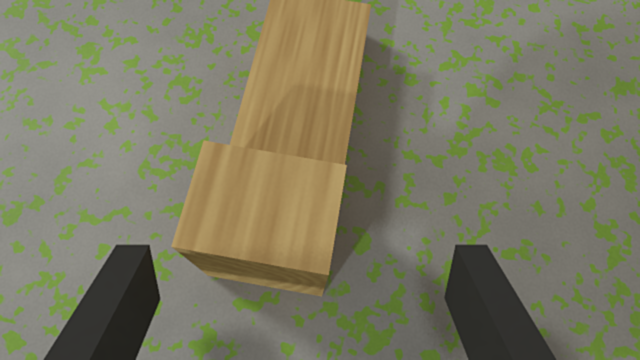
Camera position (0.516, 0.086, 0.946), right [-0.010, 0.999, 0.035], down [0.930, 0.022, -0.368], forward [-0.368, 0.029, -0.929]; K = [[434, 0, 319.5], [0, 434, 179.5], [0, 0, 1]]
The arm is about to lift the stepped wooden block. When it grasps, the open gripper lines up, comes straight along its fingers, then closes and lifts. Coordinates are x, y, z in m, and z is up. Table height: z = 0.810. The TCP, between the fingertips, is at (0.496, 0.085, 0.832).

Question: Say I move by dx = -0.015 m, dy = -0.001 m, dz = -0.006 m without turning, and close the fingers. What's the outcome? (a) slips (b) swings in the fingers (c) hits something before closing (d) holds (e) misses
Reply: d

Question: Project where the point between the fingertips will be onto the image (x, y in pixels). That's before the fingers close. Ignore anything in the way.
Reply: (302, 219)

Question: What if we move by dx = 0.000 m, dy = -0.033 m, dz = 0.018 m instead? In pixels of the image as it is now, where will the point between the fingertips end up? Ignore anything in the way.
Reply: (155, 251)
